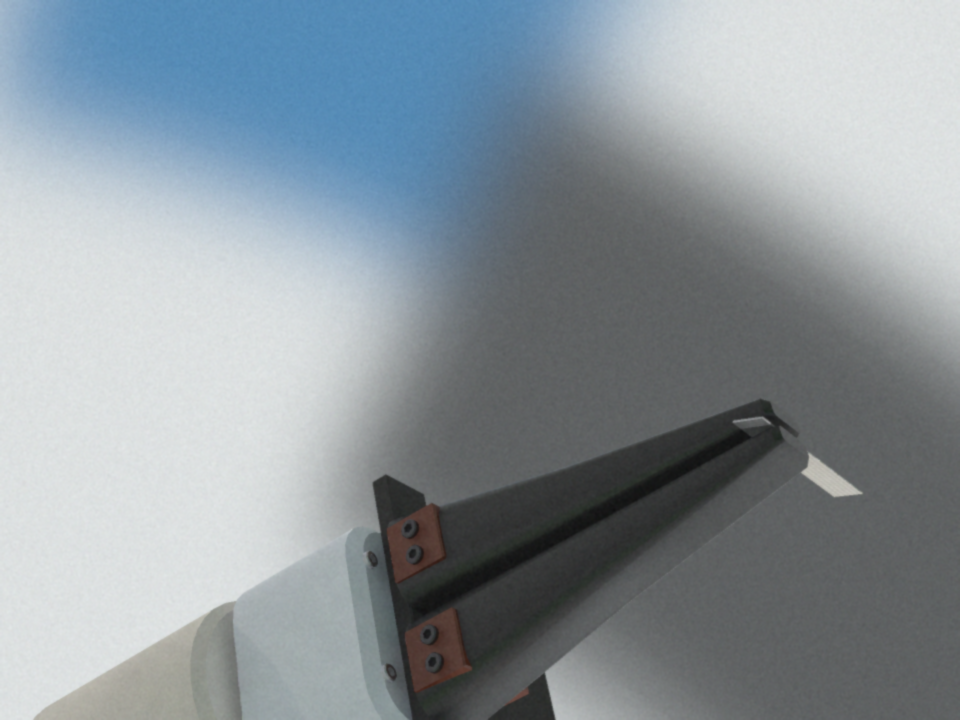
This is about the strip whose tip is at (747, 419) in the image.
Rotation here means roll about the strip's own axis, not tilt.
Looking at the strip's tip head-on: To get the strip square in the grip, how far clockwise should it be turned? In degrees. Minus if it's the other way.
-22
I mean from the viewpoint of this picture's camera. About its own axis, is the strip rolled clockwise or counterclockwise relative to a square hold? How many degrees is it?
22° clockwise
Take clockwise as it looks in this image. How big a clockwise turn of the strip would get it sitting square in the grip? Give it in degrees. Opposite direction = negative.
-22
